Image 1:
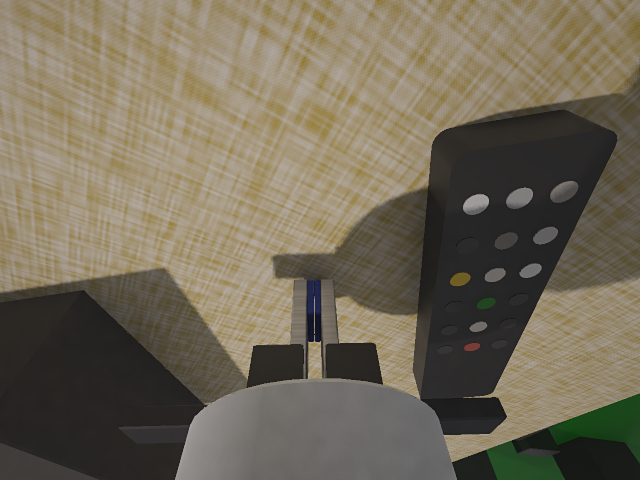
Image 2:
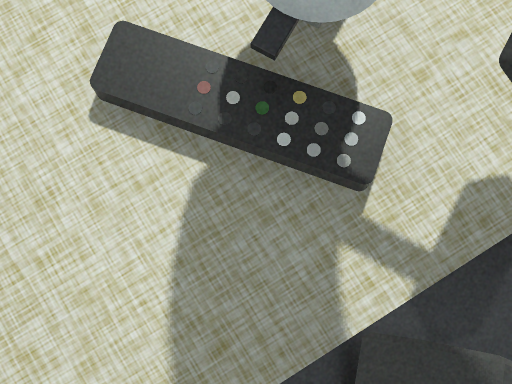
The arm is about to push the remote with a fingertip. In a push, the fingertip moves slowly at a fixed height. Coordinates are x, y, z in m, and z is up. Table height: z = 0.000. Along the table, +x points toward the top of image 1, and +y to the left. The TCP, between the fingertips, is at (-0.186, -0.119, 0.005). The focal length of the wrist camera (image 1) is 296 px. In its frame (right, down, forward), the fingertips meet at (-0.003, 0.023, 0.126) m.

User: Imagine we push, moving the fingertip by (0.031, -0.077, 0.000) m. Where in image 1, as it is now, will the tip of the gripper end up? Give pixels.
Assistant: (523, 235)

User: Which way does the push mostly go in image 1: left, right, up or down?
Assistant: right

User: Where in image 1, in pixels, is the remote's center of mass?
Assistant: (471, 305)

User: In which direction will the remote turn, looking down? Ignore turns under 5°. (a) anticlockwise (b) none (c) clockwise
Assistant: c

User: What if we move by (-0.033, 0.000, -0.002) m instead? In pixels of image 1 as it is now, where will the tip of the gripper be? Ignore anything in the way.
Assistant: (314, 335)

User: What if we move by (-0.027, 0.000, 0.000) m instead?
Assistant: (314, 331)

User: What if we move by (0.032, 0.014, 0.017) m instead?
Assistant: (267, 271)

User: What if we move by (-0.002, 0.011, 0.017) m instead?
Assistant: (285, 332)

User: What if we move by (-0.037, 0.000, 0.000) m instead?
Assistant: (314, 342)
